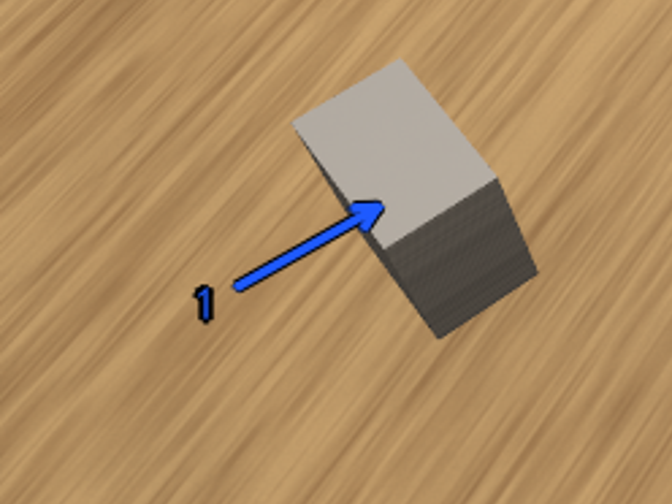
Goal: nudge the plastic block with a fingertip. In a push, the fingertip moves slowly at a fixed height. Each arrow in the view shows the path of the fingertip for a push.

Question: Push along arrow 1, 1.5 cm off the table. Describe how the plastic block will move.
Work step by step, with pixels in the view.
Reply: The push goes from (238, 286) to (378, 207).
In the view, it goes mostly right.
The center of mass is at (419, 201). Projected to the push's height, it's at (423, 207).
The push's line passes above the center of mass.
Pushing right, above the center of mass, turns it clockwise.
Answer: It slides, and turns clockwise by about 15° (seen from above).
